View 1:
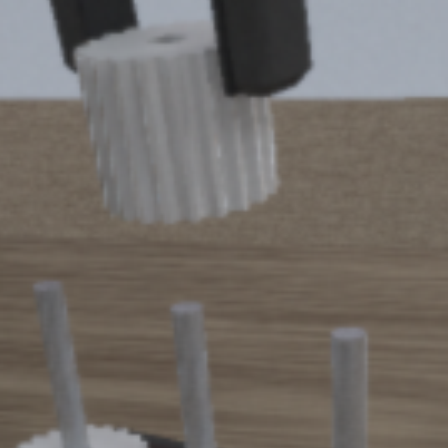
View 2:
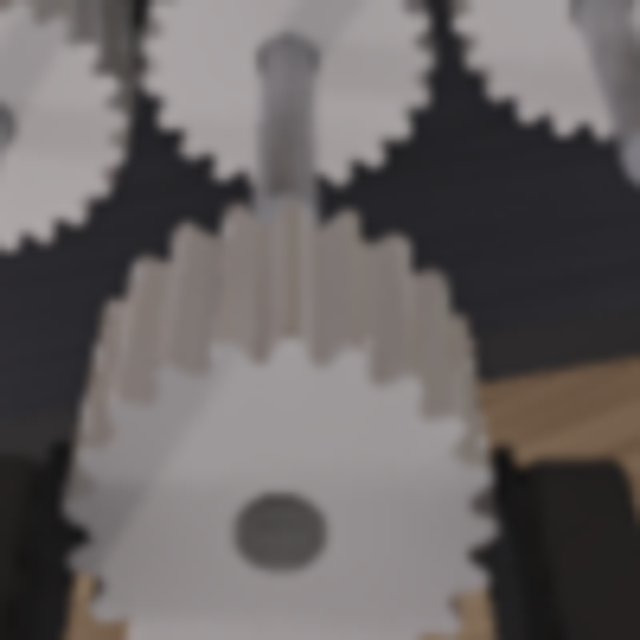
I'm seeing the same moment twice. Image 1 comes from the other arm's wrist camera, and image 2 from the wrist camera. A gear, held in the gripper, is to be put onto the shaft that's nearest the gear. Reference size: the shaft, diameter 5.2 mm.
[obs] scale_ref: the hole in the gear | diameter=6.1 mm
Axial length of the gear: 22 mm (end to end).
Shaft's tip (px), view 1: (186, 307)
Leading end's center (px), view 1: (191, 194)
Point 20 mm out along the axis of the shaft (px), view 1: (173, 178)
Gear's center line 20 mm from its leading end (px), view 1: (170, 52)
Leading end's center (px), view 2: (284, 375)
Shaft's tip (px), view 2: (285, 224)
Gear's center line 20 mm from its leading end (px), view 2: (280, 519)
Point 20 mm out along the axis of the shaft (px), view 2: (284, 356)
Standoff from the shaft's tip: 17 mm
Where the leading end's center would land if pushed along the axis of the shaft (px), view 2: (285, 262)
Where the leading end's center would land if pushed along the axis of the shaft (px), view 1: (201, 301)
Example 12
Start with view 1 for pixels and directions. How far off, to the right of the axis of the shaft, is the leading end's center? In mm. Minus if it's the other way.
3
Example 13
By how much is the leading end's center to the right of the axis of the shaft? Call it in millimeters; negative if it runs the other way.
3
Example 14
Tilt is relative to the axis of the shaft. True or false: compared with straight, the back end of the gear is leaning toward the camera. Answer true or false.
true
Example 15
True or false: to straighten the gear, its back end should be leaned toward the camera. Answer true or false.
false
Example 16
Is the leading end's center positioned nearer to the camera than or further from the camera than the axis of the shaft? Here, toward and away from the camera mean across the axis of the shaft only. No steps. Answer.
Further
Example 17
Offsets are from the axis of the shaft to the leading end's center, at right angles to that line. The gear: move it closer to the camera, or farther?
Closer
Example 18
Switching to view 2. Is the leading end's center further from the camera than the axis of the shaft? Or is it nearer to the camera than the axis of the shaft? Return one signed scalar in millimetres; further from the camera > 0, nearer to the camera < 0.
3
